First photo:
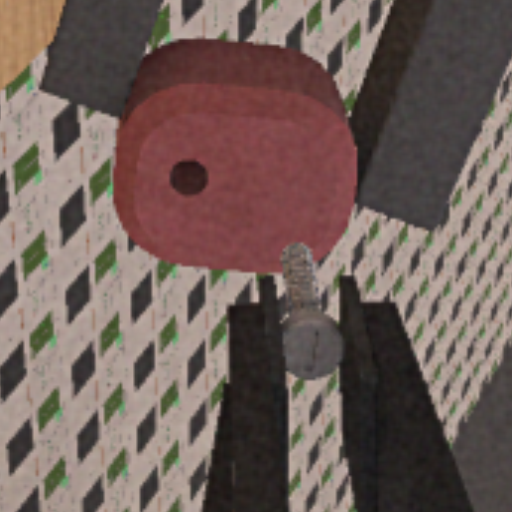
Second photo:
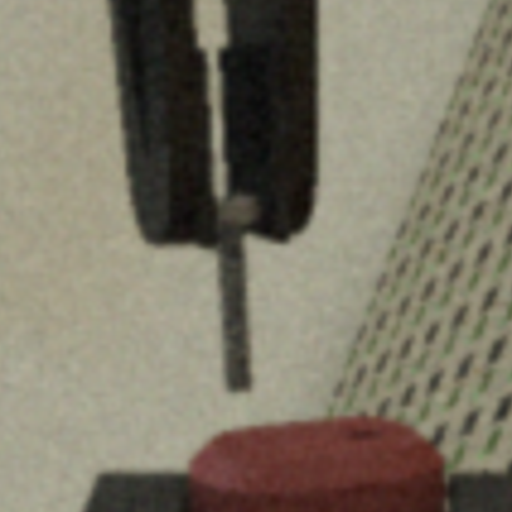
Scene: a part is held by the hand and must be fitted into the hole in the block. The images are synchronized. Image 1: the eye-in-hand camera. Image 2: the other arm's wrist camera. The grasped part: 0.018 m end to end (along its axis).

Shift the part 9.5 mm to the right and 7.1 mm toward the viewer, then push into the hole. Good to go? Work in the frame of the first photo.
Not yet. That move goes the wrong way. Shift the part 9.5 mm to the left and 7.1 mm toward the viewer. Then guide it straight in.
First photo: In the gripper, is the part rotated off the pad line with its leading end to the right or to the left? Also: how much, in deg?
0.0°
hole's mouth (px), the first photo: (188, 177)
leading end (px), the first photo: (296, 256)
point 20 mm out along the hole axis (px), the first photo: (191, 270)
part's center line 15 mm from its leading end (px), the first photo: (308, 332)
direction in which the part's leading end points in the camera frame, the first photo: [0.04, -0.26, 0.96]
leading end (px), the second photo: (238, 390)
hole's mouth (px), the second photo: (363, 434)
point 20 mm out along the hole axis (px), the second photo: (355, 224)
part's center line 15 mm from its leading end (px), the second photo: (230, 234)
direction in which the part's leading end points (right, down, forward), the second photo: [0.04, 0.97, 0.24]
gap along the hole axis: 4.4 mm
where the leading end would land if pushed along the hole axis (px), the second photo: (241, 434)
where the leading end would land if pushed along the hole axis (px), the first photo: (293, 236)
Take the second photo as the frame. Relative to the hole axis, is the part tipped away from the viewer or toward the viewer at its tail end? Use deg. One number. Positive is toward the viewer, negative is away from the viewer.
0.0
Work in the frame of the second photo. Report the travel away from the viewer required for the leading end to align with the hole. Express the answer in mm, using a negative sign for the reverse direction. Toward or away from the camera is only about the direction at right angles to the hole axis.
-2.5
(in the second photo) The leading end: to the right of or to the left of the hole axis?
left
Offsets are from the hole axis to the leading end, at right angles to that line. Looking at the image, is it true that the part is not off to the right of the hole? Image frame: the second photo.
Yes
